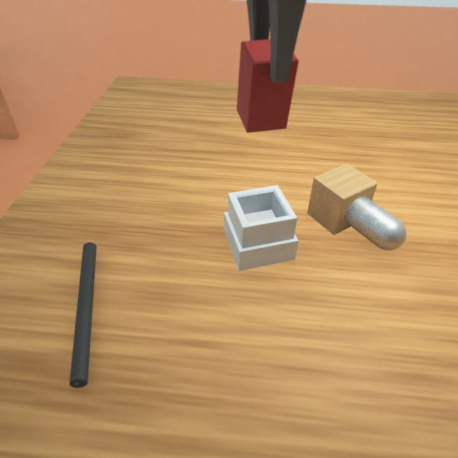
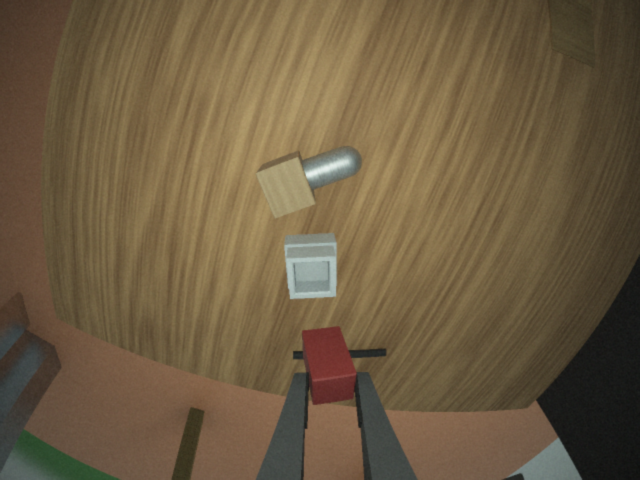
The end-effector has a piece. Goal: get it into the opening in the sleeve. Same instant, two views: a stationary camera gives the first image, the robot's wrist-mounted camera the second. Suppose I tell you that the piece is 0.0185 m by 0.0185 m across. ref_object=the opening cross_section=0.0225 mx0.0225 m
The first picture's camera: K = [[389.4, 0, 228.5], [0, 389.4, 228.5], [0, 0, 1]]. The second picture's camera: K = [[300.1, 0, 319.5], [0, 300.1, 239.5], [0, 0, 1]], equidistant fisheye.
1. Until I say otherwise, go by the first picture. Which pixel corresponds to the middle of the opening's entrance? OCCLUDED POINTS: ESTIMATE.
(261, 205)

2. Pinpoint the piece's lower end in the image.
(260, 119)

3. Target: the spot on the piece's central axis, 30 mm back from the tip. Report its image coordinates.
(268, 55)

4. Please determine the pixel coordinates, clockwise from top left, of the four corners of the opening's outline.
(236, 196), (273, 190), (287, 214), (248, 221)

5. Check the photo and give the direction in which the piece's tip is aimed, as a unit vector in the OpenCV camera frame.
[-0.04, 0.65, 0.76]

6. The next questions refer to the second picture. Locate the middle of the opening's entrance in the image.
(312, 278)

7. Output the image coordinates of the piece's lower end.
(320, 341)

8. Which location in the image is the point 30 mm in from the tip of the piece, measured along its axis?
(333, 386)

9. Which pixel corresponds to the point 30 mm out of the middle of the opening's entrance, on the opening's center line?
(313, 306)

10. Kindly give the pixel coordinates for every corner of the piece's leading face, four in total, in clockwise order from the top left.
(302, 330), (337, 326), (336, 350), (304, 354)

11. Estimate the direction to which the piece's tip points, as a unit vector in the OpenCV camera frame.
[-0.18, -0.40, 0.90]

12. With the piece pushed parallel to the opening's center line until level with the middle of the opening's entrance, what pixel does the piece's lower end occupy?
(315, 284)

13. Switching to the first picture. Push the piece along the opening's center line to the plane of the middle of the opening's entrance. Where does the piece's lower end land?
(255, 208)

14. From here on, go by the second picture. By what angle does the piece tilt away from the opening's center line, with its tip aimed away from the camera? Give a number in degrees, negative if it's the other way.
0

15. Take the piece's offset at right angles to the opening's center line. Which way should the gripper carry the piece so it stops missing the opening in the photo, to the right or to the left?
It should carry it to the left.

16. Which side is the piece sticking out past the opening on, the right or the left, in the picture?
right

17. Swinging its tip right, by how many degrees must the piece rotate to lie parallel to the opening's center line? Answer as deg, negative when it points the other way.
7

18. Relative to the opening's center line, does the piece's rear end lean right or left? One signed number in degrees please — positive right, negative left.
7

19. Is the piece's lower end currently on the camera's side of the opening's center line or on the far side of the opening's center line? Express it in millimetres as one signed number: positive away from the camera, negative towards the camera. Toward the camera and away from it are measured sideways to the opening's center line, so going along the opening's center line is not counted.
4.5

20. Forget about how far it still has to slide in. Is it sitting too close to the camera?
No
